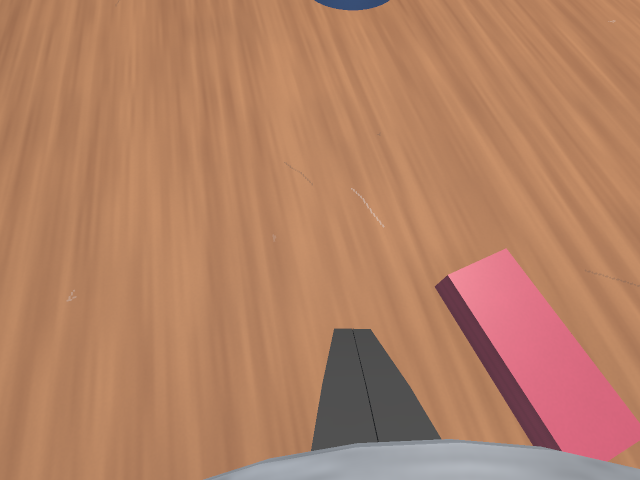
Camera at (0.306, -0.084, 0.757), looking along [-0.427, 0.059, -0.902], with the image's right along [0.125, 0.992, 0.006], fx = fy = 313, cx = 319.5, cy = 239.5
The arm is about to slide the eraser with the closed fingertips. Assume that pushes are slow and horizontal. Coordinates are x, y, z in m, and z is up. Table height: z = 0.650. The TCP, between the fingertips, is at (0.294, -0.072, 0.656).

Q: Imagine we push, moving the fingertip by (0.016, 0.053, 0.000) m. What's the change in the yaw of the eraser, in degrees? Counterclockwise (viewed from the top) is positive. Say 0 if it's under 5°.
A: 19
